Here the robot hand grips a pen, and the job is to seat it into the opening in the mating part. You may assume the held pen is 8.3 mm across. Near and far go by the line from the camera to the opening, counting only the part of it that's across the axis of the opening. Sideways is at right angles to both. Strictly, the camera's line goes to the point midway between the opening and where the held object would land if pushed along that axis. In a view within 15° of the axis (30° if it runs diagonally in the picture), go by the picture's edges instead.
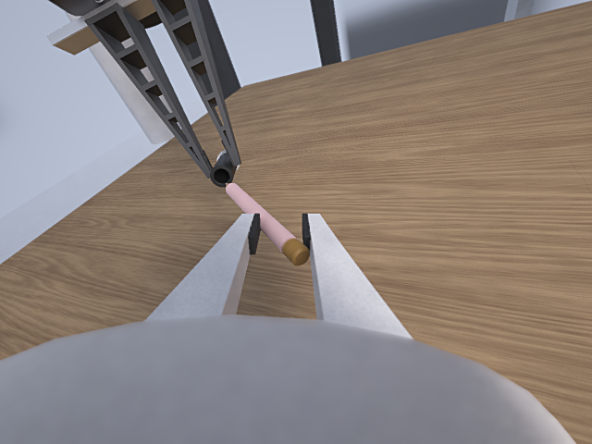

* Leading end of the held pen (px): (226, 183)
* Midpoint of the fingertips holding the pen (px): (281, 221)
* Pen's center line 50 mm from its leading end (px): (256, 213)
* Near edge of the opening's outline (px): (224, 170)
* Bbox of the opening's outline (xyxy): [214, 169, 229, 183]
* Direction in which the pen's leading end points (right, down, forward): [-0.50, -0.41, 0.76]
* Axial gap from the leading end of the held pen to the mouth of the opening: 1 mm
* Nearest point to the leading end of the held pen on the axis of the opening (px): (221, 176)
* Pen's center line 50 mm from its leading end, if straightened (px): (213, 217)
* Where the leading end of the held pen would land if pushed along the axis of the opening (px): (226, 183)

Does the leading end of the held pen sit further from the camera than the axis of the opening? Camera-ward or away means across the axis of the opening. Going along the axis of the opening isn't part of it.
Yes

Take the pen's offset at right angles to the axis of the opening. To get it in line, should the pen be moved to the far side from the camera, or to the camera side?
To the camera side, 3 mm.

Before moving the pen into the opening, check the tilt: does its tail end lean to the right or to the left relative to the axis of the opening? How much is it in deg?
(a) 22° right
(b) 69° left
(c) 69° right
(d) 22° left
a

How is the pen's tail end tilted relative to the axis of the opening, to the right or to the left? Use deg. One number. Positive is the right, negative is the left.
22
